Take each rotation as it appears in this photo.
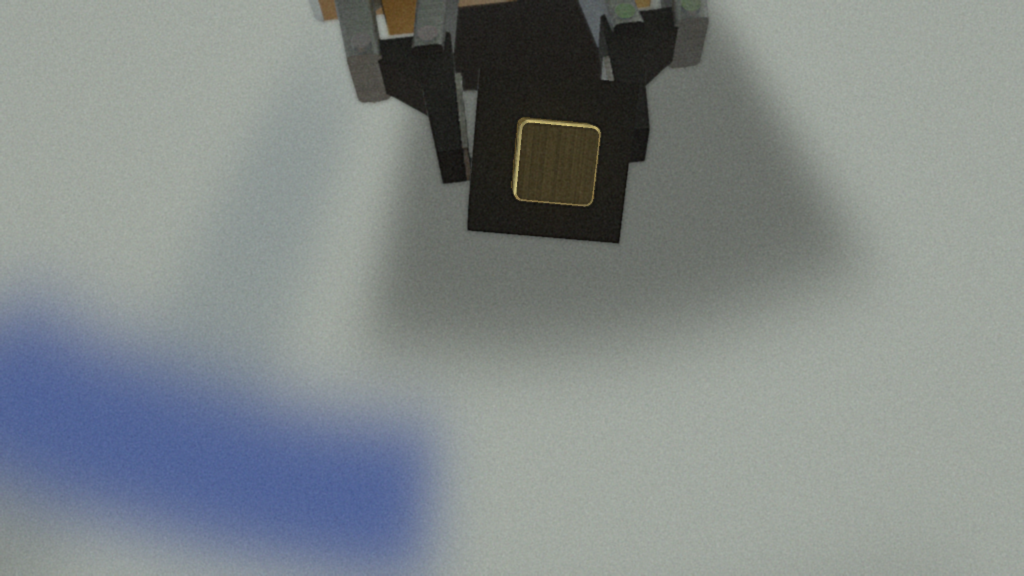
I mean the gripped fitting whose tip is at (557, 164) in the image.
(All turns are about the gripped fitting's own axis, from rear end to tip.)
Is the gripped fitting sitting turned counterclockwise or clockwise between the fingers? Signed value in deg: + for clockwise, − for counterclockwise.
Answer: 12
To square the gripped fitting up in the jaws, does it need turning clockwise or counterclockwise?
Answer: counterclockwise
